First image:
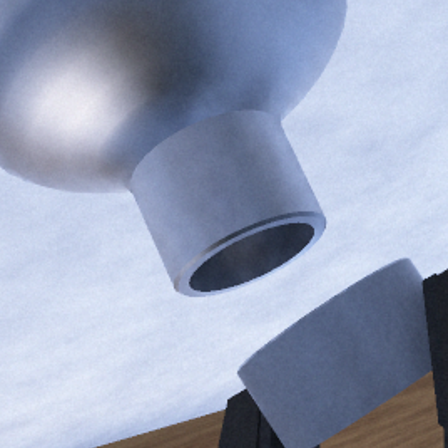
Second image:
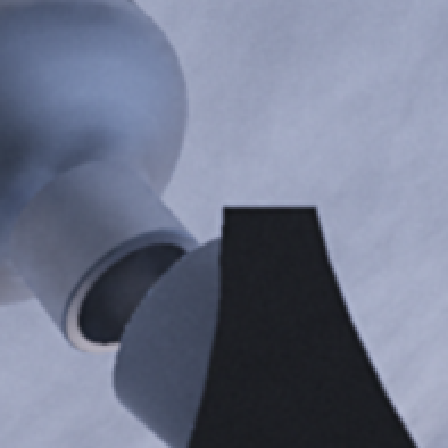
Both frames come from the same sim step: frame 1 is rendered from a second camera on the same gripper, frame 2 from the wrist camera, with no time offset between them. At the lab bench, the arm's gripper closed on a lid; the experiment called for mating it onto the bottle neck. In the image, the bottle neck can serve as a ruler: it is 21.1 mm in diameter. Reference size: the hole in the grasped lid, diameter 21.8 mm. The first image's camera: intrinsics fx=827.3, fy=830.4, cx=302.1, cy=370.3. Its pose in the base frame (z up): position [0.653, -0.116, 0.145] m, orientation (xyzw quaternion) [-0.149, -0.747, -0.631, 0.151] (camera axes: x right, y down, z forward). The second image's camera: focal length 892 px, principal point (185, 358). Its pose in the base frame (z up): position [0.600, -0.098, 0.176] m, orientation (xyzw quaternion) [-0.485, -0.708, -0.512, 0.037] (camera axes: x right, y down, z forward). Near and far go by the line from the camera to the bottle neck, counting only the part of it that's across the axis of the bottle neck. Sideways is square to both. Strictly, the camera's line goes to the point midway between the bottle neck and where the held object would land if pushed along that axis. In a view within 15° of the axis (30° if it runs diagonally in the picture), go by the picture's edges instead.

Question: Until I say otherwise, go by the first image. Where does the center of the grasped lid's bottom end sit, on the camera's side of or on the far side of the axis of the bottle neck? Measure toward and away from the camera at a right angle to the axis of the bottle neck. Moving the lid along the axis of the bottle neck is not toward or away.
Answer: Camera's side
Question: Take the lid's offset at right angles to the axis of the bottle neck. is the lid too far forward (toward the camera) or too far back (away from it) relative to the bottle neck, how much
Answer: too far forward, 1.9 mm
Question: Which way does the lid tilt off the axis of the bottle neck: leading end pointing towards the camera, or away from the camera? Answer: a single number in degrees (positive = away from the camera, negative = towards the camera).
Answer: -7
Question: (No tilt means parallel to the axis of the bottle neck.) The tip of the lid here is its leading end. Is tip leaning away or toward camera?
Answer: toward
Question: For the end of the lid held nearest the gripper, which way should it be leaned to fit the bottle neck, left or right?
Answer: left
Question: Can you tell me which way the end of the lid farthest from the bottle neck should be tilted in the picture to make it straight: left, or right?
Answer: Left
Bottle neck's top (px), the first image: (252, 258)
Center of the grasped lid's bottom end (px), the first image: (322, 315)
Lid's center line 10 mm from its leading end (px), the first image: (367, 384)
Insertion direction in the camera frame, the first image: [-0.41, -0.90, 0.16]
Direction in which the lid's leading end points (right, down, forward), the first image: [-0.55, -0.83, 0.04]
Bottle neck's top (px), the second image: (136, 295)
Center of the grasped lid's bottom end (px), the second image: (191, 324)
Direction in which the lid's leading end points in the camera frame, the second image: [-0.69, -0.56, 0.45]
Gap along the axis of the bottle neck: 10.8 mm
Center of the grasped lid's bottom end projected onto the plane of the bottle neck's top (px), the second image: (143, 266)
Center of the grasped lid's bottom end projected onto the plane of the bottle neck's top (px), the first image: (285, 238)
